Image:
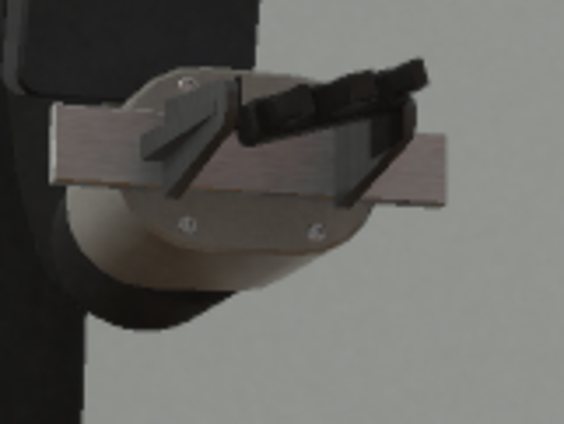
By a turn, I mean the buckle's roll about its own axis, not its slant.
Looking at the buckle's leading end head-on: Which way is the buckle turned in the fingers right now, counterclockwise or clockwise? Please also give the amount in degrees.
Counterclockwise, 17.6°

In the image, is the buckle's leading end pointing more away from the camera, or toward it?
Toward

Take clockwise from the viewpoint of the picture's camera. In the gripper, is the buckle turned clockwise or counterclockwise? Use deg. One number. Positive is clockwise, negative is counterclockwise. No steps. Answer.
-17.6
